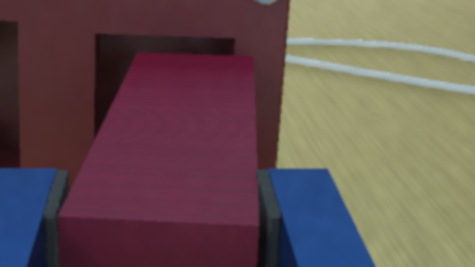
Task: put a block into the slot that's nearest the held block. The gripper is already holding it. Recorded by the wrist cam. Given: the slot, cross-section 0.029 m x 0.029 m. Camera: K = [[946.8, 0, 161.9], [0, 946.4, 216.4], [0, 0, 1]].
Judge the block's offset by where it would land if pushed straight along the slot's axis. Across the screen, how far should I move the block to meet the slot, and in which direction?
6.5 mm to the left
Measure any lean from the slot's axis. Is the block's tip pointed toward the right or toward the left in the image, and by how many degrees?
Toward the right, 5°
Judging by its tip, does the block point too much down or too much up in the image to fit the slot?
up
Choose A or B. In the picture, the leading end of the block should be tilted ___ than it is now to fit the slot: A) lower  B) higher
A
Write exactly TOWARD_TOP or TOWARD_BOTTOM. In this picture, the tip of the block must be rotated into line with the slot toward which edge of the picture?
TOWARD_BOTTOM
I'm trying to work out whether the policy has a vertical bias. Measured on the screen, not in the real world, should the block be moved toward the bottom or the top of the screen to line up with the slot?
Top
